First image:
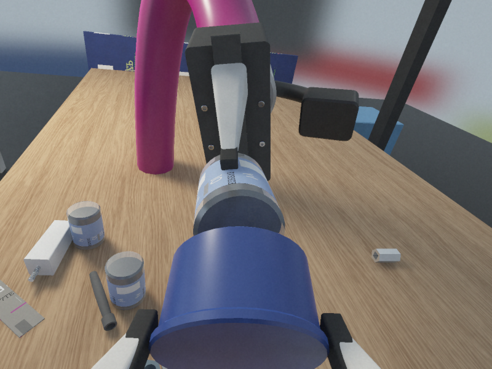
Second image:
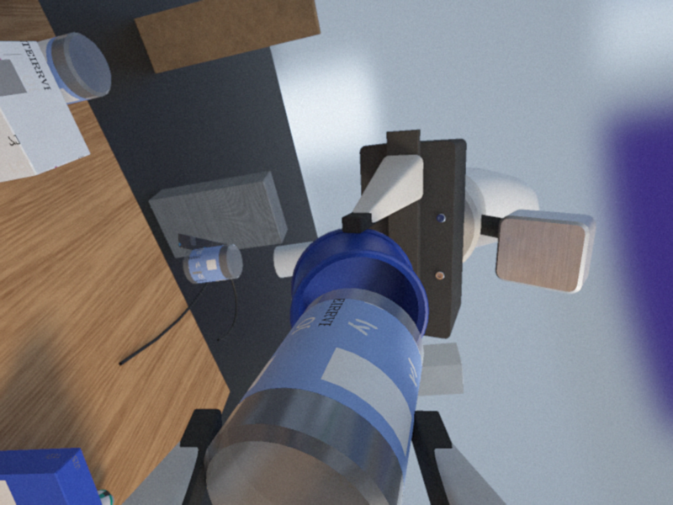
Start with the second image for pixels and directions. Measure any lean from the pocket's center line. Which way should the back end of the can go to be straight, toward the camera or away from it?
Toward the camera, by 2°.
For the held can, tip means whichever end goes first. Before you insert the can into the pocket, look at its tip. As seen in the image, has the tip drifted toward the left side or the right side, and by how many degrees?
The right side, 20 degrees
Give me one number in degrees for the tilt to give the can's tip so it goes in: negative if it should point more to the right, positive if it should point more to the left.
+20°
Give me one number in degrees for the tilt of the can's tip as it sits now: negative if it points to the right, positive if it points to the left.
-20°
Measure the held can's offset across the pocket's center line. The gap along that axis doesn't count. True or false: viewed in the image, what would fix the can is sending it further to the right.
True
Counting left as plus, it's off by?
1.6 mm
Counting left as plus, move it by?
-1.6 mm
